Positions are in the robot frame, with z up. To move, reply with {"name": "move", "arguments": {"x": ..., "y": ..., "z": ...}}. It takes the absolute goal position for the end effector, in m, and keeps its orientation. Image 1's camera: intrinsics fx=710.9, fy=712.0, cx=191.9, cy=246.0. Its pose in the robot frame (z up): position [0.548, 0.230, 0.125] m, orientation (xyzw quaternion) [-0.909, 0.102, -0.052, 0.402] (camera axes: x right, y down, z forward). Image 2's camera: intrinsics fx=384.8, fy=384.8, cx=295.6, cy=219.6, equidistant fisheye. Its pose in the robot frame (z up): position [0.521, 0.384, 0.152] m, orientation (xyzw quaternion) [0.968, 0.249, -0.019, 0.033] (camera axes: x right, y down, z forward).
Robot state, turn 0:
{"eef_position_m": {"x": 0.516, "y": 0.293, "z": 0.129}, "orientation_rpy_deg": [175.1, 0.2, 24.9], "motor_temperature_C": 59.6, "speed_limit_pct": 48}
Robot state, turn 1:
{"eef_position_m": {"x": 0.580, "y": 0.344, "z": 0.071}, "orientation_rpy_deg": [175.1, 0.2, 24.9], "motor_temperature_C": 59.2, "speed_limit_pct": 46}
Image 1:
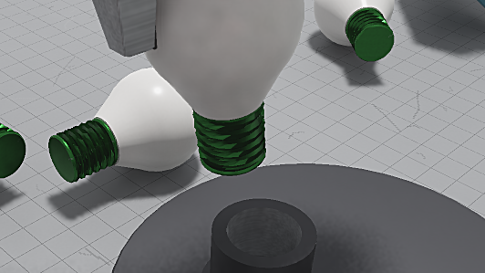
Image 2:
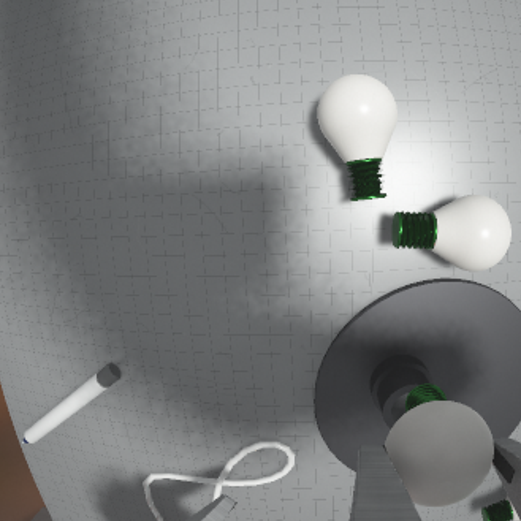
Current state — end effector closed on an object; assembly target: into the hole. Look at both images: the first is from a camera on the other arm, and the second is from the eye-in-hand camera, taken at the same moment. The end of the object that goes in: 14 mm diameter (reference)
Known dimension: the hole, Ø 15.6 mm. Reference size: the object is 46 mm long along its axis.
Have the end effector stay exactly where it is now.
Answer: {"name": "move", "arguments": {"x": 0.580, "y": 0.344, "z": 0.071}}

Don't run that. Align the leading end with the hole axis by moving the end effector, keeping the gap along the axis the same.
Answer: {"name": "move", "arguments": {"x": 0.585, "y": 0.334, "z": 0.071}}
